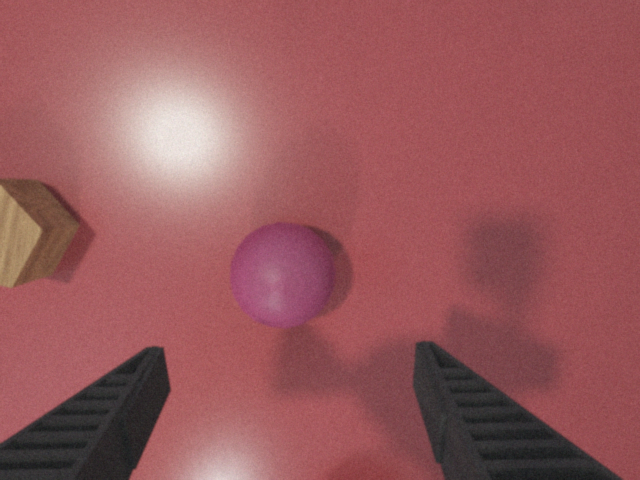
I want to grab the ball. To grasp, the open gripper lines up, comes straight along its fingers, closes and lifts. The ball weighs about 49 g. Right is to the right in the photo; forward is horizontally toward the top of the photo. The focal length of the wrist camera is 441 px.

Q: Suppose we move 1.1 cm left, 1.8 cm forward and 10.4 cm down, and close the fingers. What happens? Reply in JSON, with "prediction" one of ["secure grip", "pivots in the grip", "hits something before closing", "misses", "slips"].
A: {"prediction": "secure grip"}

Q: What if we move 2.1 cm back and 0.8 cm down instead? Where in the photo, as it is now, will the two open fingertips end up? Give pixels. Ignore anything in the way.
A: [177, 416] and [407, 411]

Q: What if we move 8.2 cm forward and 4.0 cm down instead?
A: [193, 129] and [397, 126]

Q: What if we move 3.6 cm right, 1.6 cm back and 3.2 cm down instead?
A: [283, 374] and [483, 370]

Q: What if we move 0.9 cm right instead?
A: [195, 368] and [440, 363]
